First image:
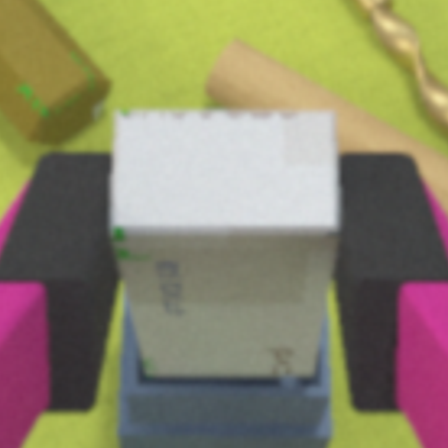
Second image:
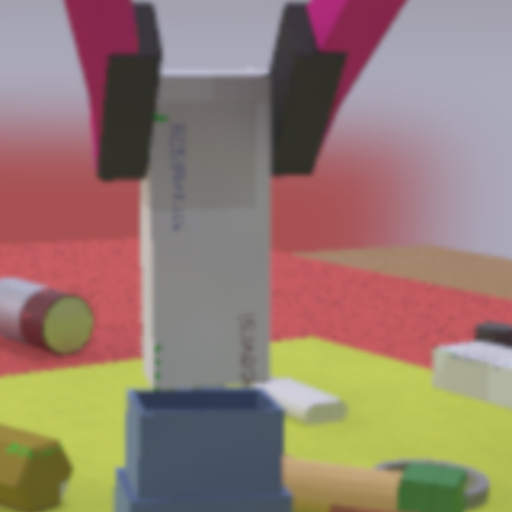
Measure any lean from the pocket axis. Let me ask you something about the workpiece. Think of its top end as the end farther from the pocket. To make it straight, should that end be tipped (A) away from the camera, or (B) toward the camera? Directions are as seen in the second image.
A
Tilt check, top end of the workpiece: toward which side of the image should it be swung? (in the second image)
Right
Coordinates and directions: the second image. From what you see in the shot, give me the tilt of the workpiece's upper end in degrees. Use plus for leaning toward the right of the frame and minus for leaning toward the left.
-2°
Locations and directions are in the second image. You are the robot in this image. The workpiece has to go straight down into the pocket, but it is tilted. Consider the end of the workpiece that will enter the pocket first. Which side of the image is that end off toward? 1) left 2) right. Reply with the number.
2
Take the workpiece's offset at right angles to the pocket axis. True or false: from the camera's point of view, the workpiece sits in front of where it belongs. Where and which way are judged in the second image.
True
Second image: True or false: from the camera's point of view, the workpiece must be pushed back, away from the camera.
True
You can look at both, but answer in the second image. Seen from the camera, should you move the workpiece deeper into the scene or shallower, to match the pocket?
Deeper
